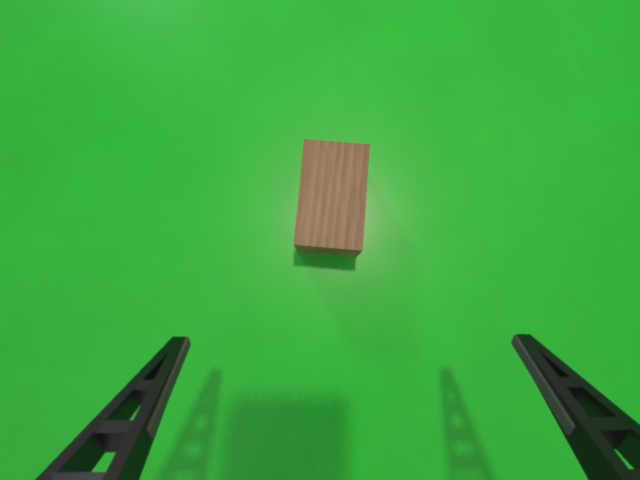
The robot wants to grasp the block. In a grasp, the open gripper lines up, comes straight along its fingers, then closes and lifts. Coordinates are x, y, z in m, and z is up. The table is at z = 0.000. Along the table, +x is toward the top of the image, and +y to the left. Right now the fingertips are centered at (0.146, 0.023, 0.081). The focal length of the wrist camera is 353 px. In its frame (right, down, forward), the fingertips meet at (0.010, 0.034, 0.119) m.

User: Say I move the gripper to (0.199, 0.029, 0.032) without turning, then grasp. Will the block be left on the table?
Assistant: Yes

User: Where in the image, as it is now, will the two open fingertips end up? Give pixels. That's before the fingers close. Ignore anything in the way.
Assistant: (220, 217) and (438, 215)

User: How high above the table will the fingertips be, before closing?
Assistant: 0.032 m
